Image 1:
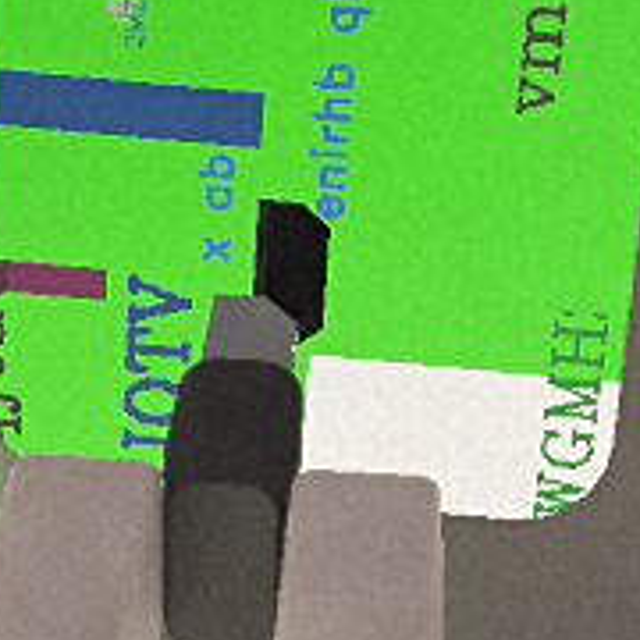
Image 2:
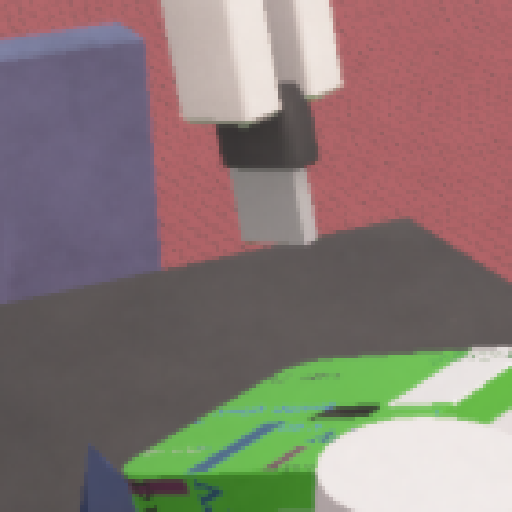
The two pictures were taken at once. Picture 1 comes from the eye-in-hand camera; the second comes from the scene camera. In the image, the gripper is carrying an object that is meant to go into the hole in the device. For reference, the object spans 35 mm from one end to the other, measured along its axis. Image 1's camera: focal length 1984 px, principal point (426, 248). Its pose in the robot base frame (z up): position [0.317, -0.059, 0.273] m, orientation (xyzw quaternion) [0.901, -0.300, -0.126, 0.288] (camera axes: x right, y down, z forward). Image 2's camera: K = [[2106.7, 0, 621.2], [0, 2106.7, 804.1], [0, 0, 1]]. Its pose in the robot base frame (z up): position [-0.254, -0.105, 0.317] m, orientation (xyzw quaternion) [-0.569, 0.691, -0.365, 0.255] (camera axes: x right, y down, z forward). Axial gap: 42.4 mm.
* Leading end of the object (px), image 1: (253, 374)
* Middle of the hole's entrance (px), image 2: (347, 411)
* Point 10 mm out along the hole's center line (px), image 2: (335, 372)
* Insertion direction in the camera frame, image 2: [0.23, 0.86, 0.45]
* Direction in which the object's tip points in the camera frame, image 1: [0.00, -0.43, 0.90]

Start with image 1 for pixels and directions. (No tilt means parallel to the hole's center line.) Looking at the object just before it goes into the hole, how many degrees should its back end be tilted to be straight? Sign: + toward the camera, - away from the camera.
+7°

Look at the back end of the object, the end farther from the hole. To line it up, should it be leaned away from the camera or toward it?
Toward it
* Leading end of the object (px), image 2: (284, 239)
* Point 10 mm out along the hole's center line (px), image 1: (282, 302)
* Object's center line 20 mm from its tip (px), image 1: (236, 482)
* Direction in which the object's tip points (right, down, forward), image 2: [0.09, 0.86, 0.49]
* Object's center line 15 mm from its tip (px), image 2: (272, 174)

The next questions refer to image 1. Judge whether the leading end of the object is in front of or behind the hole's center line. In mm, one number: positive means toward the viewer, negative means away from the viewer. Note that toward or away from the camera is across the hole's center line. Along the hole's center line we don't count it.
3.5

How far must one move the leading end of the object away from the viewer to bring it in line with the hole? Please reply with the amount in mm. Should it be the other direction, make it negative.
3.5
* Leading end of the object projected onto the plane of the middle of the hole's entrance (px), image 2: (336, 412)
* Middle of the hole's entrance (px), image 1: (290, 275)
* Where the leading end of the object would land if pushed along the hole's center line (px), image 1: (292, 247)
